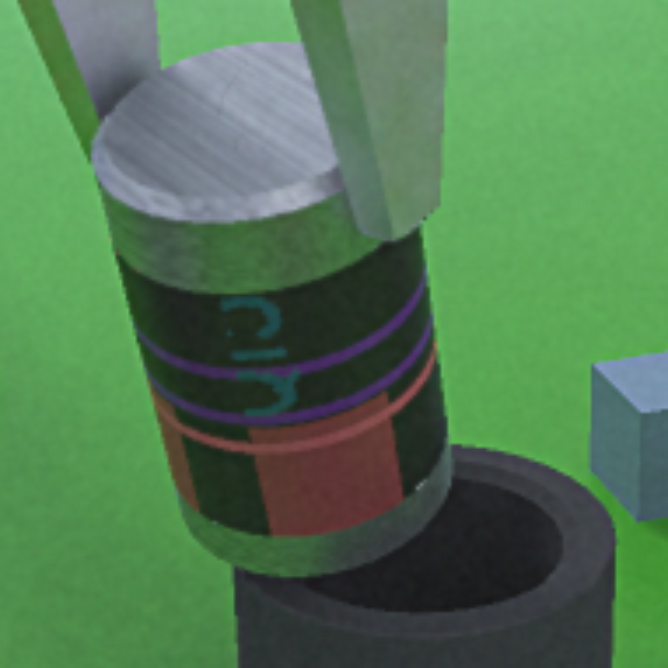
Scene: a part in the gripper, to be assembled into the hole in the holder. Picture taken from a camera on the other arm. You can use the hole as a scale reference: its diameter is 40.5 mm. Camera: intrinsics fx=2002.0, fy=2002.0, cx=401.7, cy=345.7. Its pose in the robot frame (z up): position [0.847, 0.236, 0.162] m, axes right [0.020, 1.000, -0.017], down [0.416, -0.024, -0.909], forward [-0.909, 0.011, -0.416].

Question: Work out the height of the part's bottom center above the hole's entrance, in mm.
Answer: 7.4 mm
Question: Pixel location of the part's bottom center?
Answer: (317, 487)
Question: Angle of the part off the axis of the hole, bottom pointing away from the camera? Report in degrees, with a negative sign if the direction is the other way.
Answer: +14.1
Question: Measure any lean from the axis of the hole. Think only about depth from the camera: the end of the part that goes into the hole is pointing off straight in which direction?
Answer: Away from the camera
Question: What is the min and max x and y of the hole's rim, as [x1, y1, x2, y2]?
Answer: [284, 464, 563, 605]
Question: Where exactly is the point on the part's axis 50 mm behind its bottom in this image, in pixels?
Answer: (261, 200)
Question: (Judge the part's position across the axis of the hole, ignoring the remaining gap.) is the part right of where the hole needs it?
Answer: no
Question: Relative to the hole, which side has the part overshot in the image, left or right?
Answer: Left
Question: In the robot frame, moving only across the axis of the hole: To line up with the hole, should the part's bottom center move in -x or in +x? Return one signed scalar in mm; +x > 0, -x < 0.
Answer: +0.1
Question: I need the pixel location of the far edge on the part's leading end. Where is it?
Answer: (314, 407)
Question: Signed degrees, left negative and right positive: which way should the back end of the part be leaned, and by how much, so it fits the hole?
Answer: +6.1°
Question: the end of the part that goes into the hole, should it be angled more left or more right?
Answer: left
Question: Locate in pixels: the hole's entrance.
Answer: (423, 530)
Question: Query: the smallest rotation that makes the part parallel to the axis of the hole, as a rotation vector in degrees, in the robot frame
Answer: [-6, -14, 0]
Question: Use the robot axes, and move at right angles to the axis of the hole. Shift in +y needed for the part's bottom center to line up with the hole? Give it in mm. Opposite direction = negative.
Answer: +15.0
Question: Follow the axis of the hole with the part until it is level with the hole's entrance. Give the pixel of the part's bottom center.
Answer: (319, 532)
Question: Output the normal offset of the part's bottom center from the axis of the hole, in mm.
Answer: 15.0 mm
